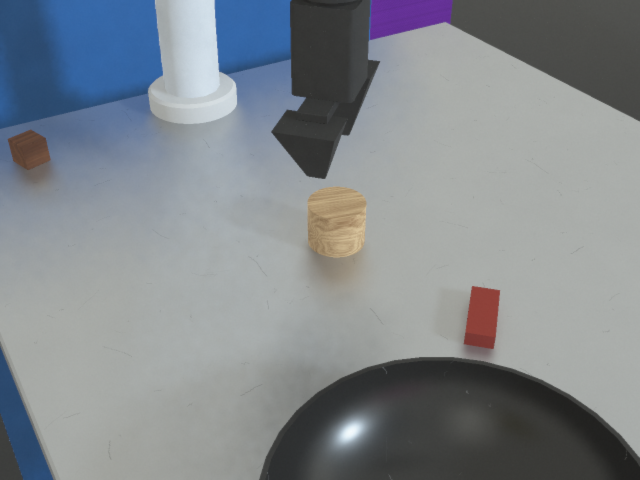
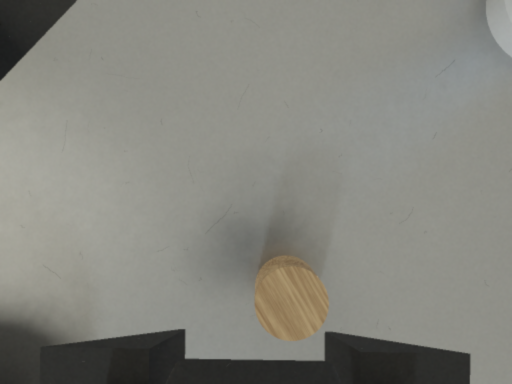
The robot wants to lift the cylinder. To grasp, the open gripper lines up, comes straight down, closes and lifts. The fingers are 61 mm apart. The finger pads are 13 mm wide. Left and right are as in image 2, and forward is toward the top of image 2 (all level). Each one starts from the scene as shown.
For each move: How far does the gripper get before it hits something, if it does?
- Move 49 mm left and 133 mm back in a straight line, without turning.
All the way
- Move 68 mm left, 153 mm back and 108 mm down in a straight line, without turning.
About 148 mm
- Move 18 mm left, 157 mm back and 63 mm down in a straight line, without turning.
All the way
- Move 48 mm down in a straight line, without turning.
All the way
